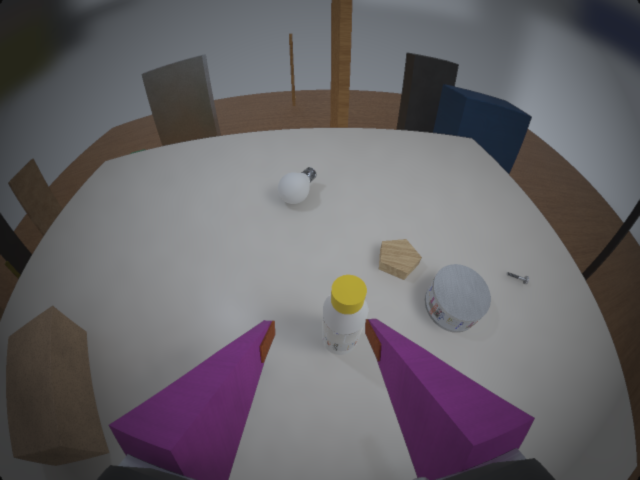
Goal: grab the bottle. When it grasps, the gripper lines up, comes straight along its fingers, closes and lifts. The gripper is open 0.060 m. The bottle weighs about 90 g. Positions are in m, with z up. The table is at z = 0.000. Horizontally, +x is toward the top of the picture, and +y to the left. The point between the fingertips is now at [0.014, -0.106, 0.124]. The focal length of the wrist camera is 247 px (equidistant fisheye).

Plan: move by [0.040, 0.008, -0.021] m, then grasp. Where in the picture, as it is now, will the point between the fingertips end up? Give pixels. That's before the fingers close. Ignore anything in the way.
[310, 292]

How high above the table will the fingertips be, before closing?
0.103 m

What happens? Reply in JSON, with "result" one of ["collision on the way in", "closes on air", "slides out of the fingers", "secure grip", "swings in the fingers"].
{"result": "collision on the way in"}
